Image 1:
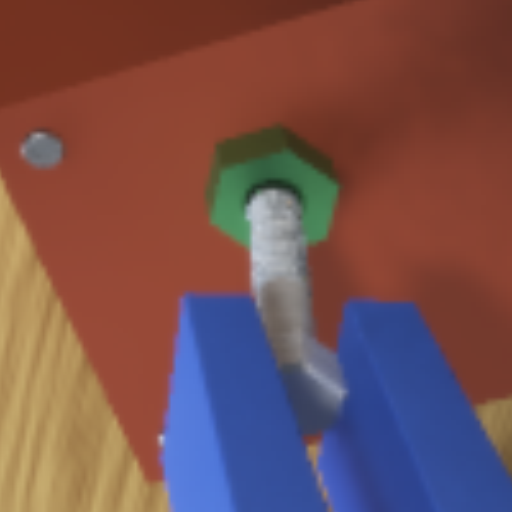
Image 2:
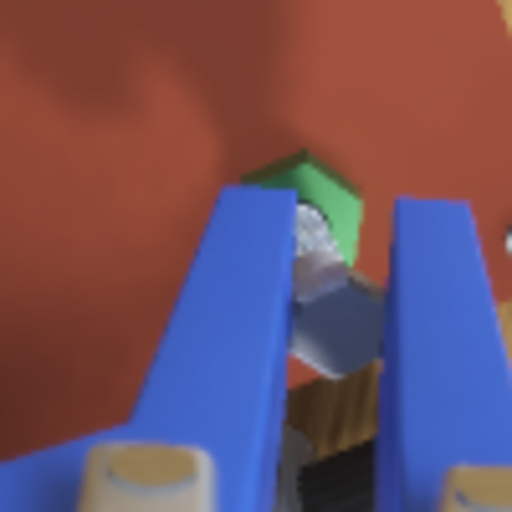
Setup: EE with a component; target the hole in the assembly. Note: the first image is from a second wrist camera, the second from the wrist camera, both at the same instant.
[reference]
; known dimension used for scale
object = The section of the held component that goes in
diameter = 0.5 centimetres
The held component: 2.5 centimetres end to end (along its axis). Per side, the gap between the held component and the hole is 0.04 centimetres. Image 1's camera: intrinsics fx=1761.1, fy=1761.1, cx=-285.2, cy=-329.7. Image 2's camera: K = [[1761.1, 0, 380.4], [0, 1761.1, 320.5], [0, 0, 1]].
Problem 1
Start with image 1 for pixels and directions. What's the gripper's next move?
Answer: Tilt the component's rear end 6 deg right, pivoting on its tip. Then slide it straight in.
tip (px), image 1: (274, 208)
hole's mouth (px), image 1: (274, 204)
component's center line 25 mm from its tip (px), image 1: (293, 403)
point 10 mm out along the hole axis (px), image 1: (292, 274)
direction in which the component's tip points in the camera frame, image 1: [0.22, -0.38, 0.90]
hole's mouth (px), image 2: (298, 229)
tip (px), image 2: (298, 228)
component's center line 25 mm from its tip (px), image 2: (341, 329)
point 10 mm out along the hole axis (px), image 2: (302, 269)
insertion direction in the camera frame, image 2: [-0.08, -0.39, 0.92]
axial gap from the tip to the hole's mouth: 0.4 mm
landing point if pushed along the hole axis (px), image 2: (298, 227)
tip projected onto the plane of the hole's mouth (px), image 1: (274, 206)
